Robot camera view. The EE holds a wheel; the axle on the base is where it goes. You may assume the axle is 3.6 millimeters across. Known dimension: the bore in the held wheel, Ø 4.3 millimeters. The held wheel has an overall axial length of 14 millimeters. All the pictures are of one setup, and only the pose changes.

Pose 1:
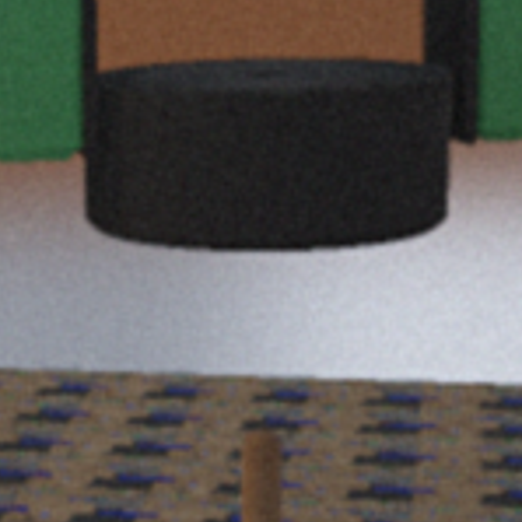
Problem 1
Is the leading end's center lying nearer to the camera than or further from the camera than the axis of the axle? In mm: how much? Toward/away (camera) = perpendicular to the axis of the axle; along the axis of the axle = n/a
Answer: 0 mm

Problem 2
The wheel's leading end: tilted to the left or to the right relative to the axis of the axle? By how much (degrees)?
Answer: 0°
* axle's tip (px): [262, 432]
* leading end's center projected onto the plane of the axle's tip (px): [262, 432]

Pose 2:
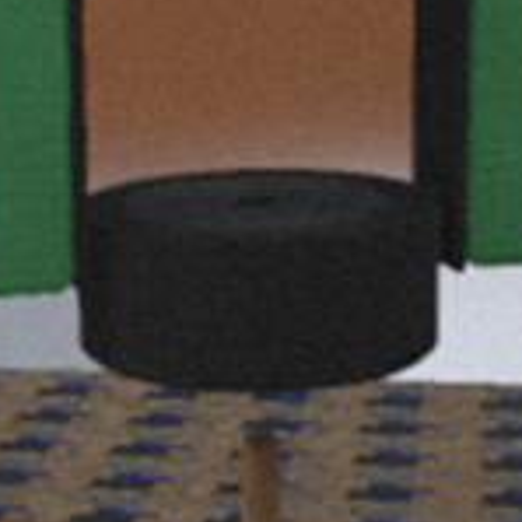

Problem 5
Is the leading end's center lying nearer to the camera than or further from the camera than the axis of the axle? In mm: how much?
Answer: 1 mm nearer

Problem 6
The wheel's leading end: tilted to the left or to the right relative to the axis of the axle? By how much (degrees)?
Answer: 1° right
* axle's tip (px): [262, 432]
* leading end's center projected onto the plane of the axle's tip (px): [255, 434]

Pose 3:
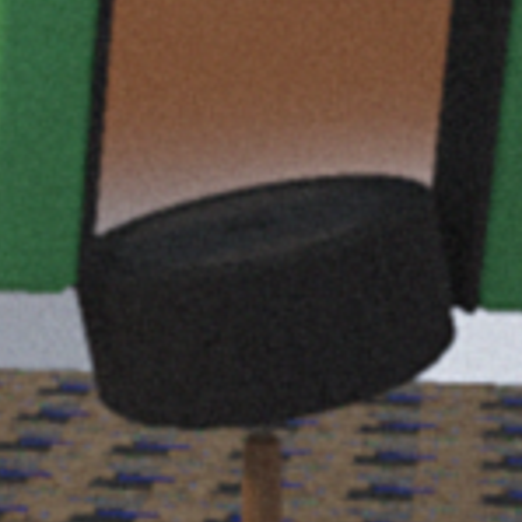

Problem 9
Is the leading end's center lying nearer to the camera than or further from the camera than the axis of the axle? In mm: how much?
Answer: 4 mm nearer

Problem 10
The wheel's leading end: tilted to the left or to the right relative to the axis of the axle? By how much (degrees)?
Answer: 11° right
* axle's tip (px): [262, 432]
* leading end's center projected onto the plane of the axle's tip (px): [274, 443]

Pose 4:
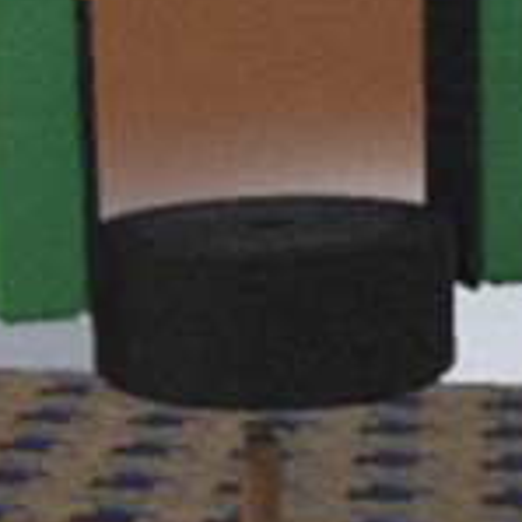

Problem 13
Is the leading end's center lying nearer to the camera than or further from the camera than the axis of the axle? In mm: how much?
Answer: 2 mm nearer

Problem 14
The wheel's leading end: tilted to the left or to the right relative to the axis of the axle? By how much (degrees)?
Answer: 2° right
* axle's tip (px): [262, 432]
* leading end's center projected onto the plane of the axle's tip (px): [271, 438]

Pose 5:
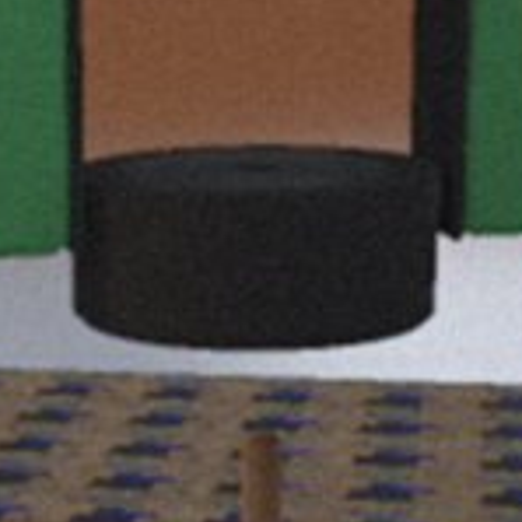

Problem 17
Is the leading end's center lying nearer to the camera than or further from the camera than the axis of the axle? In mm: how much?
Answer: 2 mm nearer

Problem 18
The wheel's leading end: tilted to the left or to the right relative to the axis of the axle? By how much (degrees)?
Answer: 0°
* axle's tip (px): [262, 432]
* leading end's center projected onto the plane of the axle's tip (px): [250, 439]

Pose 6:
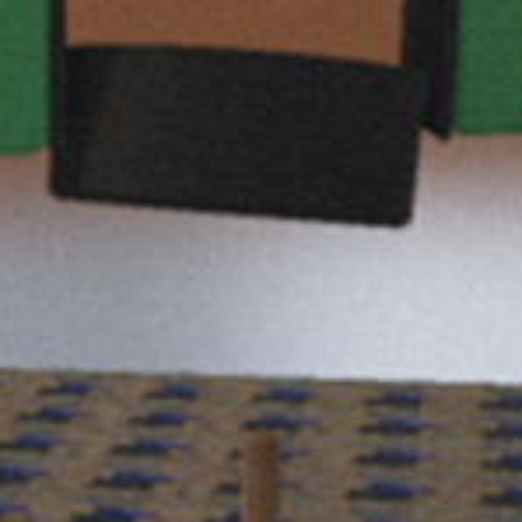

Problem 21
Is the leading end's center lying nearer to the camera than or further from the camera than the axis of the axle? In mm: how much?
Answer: 4 mm nearer

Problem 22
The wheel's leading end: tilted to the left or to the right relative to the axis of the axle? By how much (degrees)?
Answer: 5° left
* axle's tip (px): [262, 432]
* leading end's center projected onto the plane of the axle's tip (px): [225, 442]

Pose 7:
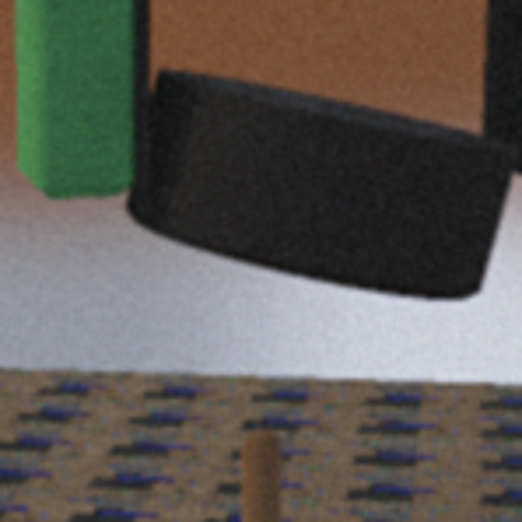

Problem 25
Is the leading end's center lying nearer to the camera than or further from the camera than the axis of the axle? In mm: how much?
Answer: 2 mm nearer

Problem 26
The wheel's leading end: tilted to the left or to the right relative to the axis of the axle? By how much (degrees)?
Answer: 13° left
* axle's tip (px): [262, 432]
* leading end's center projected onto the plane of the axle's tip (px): [296, 438]

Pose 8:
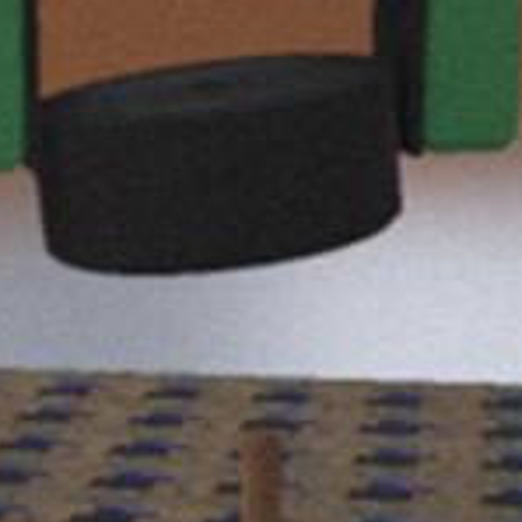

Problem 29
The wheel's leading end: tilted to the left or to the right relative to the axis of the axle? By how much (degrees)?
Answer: 6° right
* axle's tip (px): [262, 432]
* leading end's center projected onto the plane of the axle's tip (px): [221, 433]
